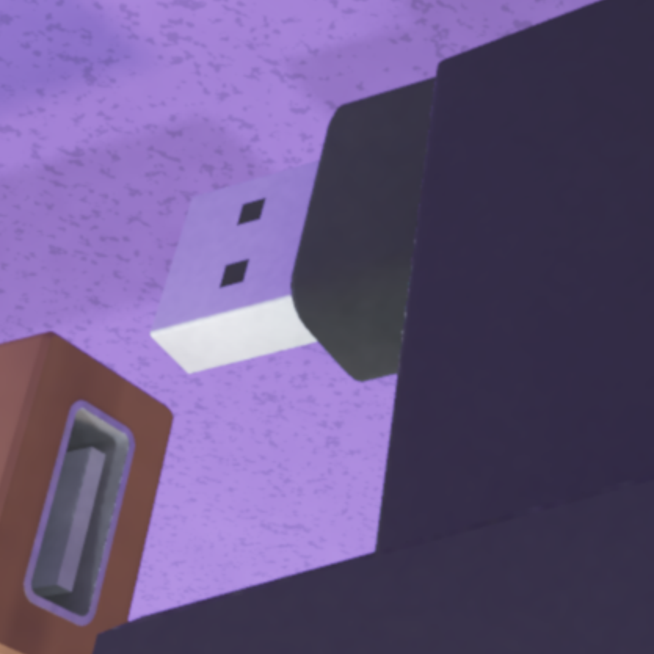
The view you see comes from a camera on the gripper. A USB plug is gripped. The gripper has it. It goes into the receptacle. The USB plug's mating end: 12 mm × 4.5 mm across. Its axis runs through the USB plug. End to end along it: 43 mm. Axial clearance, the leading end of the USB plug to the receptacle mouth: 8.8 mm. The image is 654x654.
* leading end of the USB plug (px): x=189, y=283
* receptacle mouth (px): x=81, y=510
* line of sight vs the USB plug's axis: 56.3°
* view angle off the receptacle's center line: 47.0°
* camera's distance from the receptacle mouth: 11.5 cm
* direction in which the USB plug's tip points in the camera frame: [-0.92, 0.25, 0.30]
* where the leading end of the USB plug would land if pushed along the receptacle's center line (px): x=87, y=308

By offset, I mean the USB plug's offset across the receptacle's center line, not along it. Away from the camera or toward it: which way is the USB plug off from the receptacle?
away

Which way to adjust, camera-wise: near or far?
Near.

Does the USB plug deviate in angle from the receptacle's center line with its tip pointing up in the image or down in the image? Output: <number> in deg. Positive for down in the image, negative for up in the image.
1.3

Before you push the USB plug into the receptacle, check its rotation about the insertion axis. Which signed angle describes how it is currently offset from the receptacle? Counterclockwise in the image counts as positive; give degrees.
-7.9°

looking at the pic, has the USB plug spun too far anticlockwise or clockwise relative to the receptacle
clockwise

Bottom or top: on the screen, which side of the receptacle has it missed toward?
top
